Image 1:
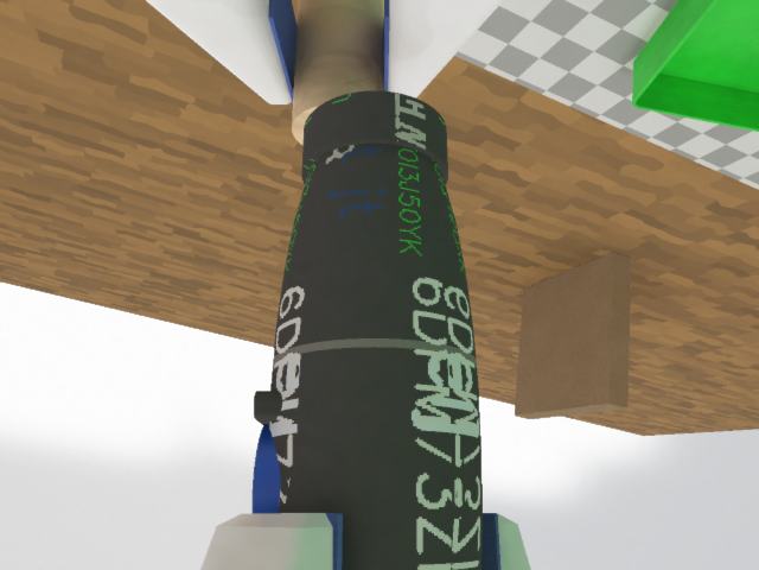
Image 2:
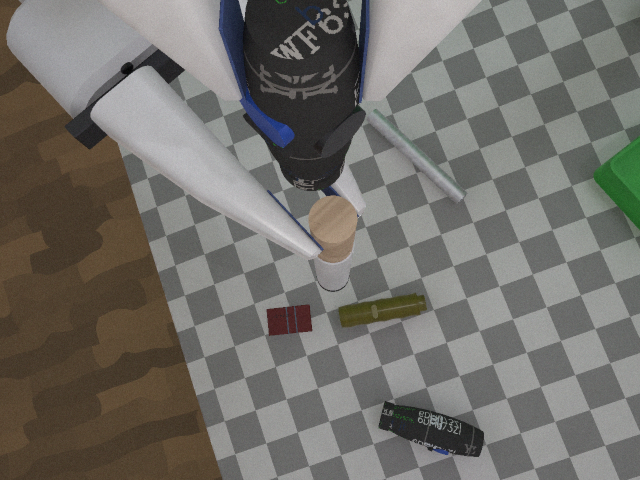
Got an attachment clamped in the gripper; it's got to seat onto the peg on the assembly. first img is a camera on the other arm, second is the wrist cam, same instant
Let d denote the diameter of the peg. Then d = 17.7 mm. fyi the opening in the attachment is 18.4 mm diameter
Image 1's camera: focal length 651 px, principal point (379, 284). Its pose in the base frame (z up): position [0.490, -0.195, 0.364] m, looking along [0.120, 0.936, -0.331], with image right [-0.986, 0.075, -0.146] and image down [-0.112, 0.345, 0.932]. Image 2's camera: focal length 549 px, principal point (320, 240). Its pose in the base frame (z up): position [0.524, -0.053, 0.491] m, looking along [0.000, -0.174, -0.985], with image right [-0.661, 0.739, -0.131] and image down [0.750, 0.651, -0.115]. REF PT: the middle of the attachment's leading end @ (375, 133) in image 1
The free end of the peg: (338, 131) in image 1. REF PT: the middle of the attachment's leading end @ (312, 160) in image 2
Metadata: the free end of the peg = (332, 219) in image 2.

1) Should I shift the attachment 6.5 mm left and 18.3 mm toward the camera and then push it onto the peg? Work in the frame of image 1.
Not yet. That move goes the wrong way. Move the attachment 6.5 mm left and 18.3 mm away from the camera. Then guide it straight on.
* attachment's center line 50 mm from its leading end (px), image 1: (374, 456)
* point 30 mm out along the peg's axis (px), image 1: (334, 279)
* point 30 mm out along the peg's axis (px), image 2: (332, 194)
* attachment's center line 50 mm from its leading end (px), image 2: (304, 90)
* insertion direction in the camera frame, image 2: [0.02, 0.21, 0.98]
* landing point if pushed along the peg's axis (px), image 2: (313, 171)
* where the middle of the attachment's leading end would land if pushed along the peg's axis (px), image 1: (375, 71)
